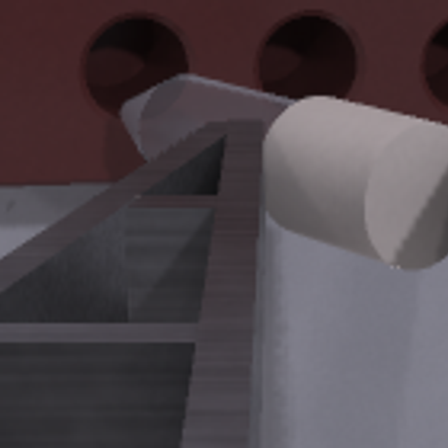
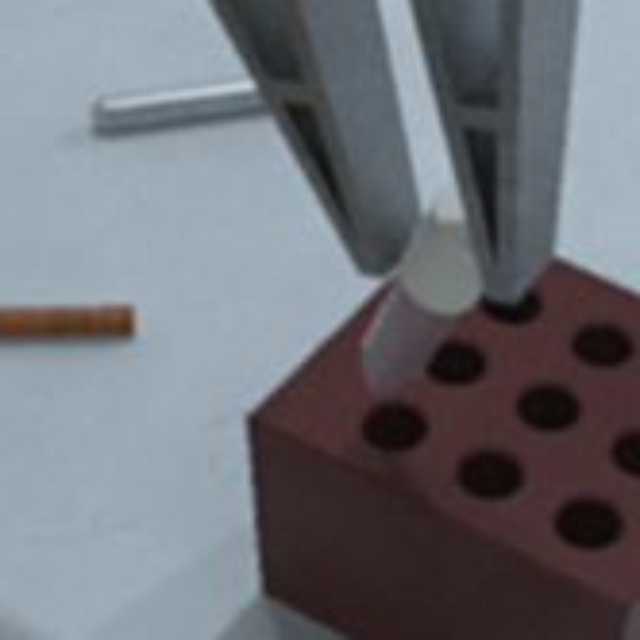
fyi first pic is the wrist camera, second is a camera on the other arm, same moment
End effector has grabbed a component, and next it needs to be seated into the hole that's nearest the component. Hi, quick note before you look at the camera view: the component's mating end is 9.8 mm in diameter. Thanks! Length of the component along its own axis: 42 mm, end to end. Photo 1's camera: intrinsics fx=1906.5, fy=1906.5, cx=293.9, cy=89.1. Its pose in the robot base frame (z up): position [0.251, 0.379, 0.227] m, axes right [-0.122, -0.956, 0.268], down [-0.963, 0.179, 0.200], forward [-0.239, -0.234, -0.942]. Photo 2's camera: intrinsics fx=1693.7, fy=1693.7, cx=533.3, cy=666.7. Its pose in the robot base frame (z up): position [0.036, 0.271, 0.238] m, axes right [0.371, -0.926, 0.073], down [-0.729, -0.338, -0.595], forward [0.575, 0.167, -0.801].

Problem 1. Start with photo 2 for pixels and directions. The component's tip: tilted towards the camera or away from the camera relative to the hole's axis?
Away
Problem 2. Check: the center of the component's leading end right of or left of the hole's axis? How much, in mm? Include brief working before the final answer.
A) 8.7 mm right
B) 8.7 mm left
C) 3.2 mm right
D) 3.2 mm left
Tip at (373, 387), hole at (394, 424)
Gap along the axis ≈ 8.5 mm
Pushed straight in, it lands at (374, 427)
Its miss has a component of 20.4 px left
Scale that way ≈ 6.37 px/mm
Offset = 20.4 / 6.37 = 3.2 mm
Answer: D
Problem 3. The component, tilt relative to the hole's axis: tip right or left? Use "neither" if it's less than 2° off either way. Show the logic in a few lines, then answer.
Tip at (373, 387)
30 mm back along its center line: (443, 270)
If it were straight, that would be at (373, 231)
The difference has a component of 70.5 px right
At about 7.21 px/mm, that's 70.5 / 7.21 = 9.8 mm
Its tail end leans asin(9.8 / 30) = 19° that way, so its tip points left
Answer: Left
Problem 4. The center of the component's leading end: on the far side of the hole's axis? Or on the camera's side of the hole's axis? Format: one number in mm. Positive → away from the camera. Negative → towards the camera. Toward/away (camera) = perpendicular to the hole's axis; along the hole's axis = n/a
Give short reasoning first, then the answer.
Photo 2: tip at (373, 387), hole at (394, 424)
Photo 1: tip at (131, 112), hole at (138, 71)
Let g be the gap along the axis, d the offset away from photo 2's camera, and s the offset to the right in photo 2
s ≈ -3.2 mm
In photo 2 it looks 5.5 mm out along the axis: 0.7 g + 0.71 d + 0.01 s = 5.5
In photo 1 it looks 2.3 mm out along the axis: 0.27 g - 0.95 d + 0.18 s = 2.3
Solving: g = 8.5 mm, d = -0.6 mm
Answer: -0.6
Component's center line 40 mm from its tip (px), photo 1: (406, 192)
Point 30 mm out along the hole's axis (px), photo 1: (206, 138)
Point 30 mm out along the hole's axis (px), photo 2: (395, 276)
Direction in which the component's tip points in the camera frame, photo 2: [-0.40, 0.41, 0.82]
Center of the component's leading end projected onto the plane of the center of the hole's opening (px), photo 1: (115, 94)
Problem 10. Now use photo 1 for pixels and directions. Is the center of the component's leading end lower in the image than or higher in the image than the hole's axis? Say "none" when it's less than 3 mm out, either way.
none
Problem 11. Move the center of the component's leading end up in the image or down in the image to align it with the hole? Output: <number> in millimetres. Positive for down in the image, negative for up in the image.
-2.2
